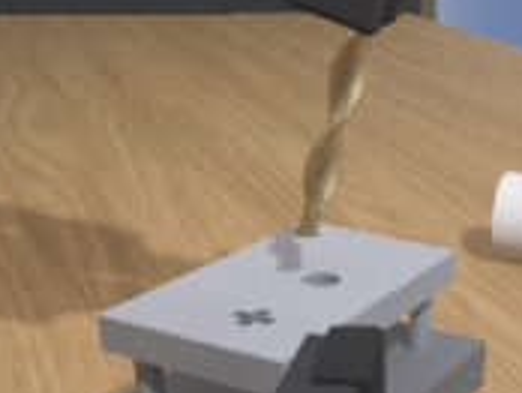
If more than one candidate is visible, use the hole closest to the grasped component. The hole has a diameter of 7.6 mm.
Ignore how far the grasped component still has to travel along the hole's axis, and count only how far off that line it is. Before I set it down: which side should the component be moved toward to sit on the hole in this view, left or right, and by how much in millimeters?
Right, 2.8 millimeters
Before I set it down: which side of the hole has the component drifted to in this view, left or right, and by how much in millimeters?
Left, 2.8 millimeters
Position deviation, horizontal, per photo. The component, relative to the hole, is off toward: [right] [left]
Left
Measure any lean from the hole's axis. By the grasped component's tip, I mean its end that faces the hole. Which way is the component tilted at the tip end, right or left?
Left
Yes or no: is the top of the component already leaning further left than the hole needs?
no
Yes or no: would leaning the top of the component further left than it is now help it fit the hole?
yes
